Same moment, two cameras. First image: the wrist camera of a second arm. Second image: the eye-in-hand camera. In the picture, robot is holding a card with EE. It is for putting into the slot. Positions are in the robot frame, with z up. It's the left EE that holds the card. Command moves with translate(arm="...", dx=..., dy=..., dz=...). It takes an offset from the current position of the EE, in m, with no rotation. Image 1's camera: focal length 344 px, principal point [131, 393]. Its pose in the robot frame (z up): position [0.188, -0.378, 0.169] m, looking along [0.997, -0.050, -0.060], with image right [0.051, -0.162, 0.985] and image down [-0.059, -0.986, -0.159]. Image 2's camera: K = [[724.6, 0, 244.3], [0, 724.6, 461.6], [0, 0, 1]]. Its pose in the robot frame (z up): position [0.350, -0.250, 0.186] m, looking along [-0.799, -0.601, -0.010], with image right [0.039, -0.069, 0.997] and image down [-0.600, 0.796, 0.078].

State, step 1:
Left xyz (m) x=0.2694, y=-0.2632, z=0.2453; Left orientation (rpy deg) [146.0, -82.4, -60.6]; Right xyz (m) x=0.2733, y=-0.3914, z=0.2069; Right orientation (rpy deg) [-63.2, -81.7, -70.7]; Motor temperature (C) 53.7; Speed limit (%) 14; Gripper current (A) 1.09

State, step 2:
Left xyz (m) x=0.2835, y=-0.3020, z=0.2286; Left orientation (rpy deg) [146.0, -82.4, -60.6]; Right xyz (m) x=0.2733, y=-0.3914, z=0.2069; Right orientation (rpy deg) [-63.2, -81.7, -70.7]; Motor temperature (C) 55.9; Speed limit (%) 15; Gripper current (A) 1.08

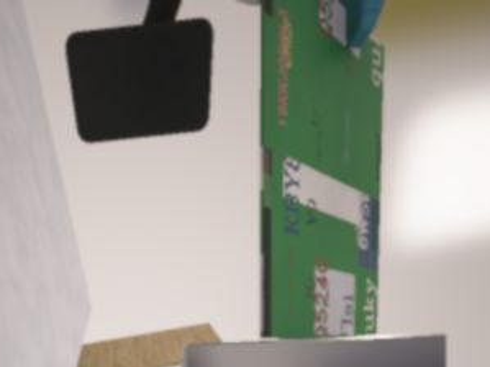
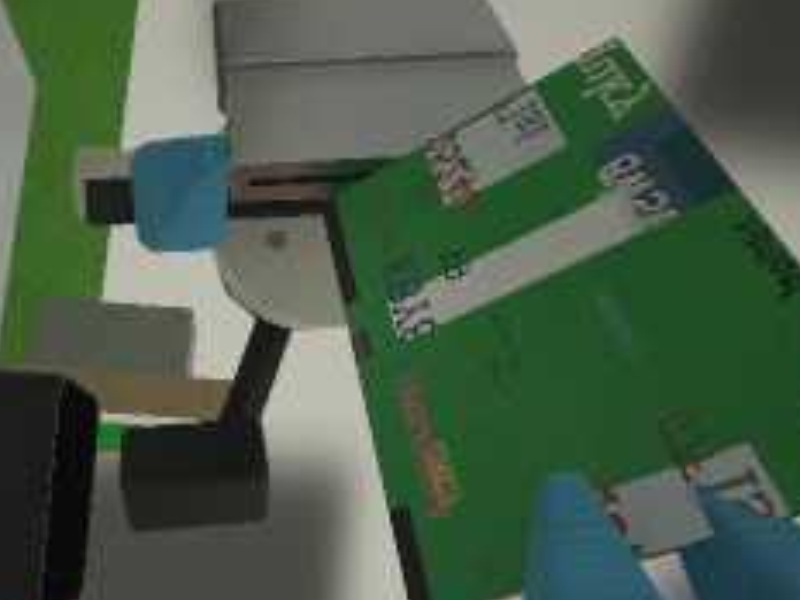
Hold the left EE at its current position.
translate(arm="left", dx=0.0000, dy=0.0000, dz=0.0000)
